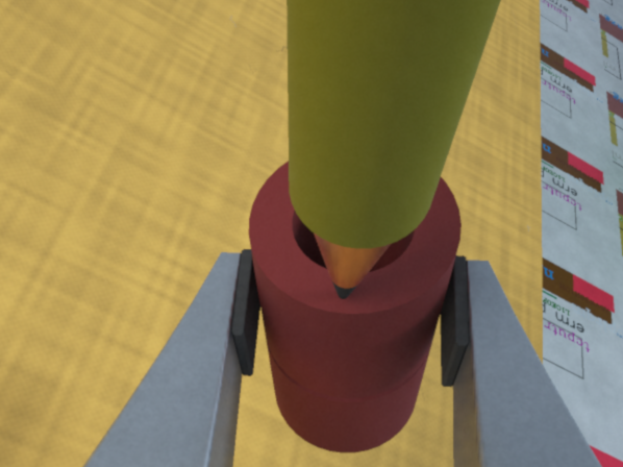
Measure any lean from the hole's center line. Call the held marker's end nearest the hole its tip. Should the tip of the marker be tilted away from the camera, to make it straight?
No
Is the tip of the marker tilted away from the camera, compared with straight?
Yes
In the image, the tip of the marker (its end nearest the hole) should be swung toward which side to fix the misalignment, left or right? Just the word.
right
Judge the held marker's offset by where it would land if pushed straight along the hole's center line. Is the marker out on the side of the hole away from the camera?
No
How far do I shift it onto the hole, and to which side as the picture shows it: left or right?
1 mm to the right
